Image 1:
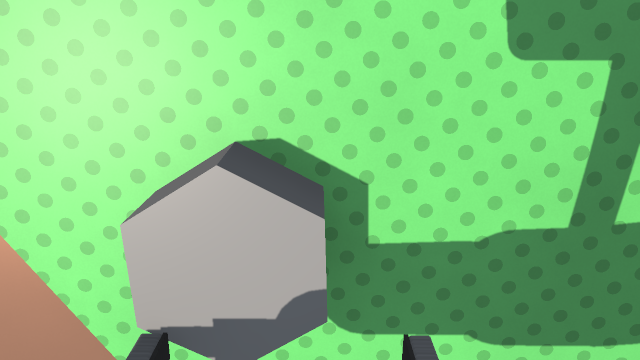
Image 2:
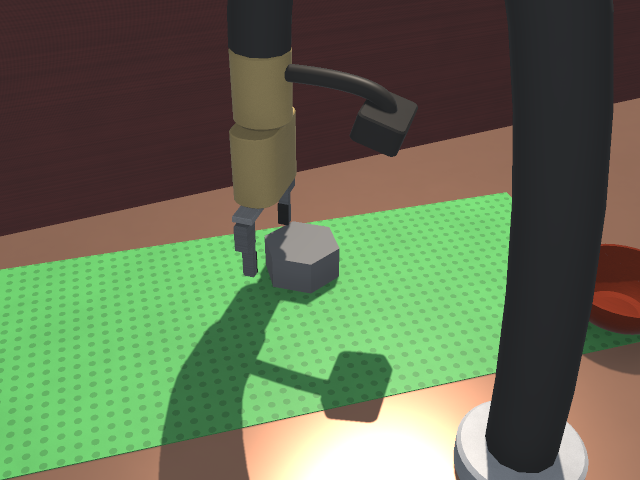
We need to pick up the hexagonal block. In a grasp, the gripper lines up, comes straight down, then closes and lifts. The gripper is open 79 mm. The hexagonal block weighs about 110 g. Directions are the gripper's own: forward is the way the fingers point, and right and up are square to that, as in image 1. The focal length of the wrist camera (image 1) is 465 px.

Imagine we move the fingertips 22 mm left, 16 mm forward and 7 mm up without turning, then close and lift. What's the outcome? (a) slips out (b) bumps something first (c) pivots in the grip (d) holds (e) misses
d
